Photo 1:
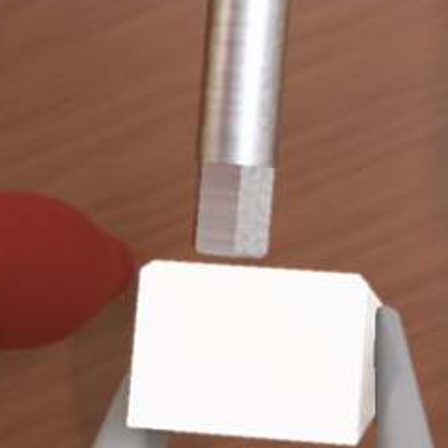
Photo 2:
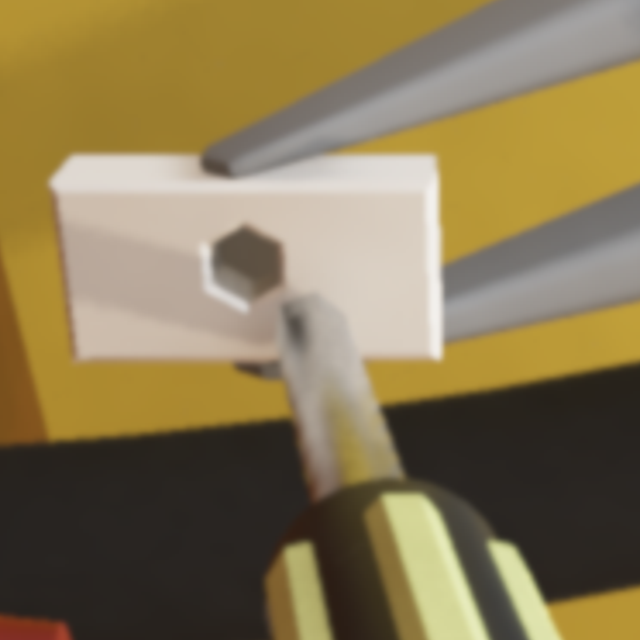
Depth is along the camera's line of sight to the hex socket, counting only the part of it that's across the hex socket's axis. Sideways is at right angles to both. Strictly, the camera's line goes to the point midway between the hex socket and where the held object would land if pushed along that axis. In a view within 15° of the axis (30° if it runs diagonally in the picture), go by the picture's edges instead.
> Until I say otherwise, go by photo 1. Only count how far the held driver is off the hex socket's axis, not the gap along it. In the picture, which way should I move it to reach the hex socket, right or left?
right
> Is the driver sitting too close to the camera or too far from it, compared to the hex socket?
Too close
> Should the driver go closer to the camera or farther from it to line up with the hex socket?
Farther
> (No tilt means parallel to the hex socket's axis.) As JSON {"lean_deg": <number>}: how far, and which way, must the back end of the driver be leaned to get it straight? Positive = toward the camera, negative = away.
{"lean_deg": -9}
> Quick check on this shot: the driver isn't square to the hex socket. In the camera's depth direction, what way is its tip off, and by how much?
Away from the camera, 9°
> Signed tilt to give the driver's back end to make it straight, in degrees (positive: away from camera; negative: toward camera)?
+9°
